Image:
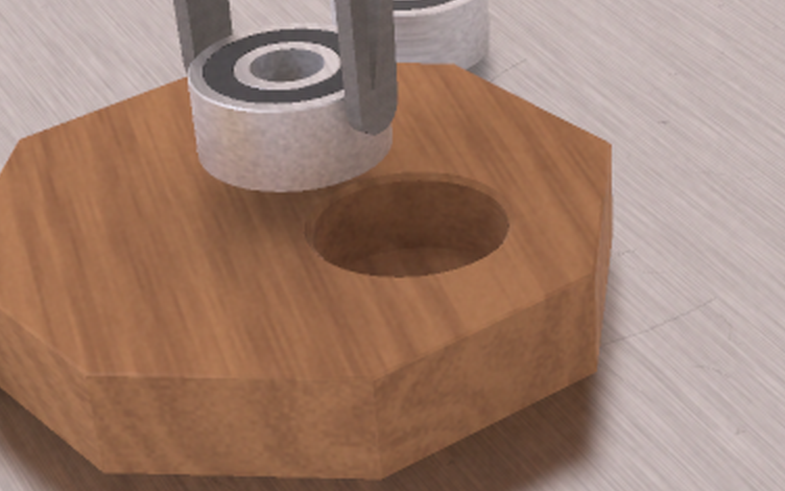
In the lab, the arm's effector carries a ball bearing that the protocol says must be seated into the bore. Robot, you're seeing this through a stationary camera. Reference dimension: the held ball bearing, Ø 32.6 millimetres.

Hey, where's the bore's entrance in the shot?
(409, 222)
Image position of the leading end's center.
(295, 144)
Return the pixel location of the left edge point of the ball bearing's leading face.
(198, 152)
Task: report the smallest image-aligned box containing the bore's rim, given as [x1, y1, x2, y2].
[311, 174, 508, 274]
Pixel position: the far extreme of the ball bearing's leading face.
(293, 100)
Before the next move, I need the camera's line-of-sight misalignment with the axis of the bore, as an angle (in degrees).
60.8
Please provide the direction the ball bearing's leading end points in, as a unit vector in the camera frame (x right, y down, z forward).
[0.05, 0.78, 0.62]
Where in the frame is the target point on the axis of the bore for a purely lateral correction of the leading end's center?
(405, 168)
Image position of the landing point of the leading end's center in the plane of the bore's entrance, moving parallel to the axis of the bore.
(301, 197)
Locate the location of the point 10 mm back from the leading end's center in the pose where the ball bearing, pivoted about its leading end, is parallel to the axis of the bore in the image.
(289, 89)
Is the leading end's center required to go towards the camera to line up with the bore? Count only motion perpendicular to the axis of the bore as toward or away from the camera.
yes
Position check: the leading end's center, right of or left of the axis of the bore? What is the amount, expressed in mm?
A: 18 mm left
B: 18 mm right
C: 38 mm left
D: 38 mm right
A
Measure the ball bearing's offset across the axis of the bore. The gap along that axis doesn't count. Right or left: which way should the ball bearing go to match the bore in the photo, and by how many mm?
Right, 18 mm
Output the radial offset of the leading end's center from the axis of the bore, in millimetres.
21
